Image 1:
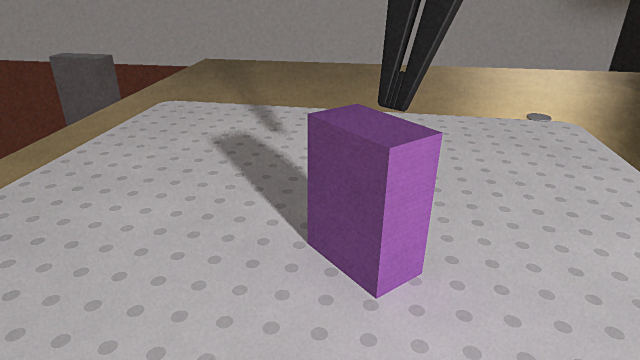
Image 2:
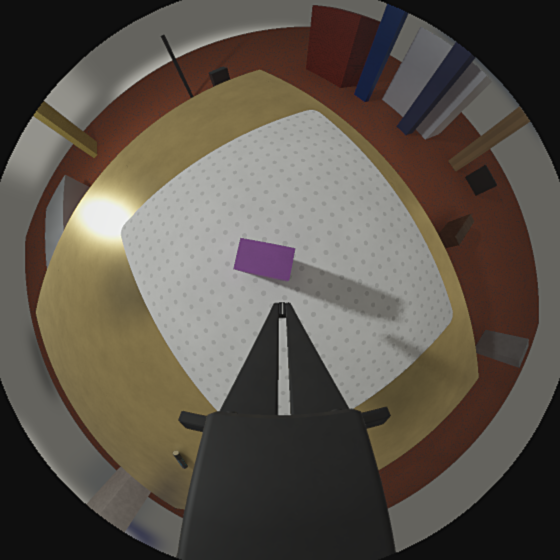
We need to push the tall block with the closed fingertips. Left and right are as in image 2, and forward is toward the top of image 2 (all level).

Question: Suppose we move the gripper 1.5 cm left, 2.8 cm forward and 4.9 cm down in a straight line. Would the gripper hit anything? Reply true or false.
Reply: true
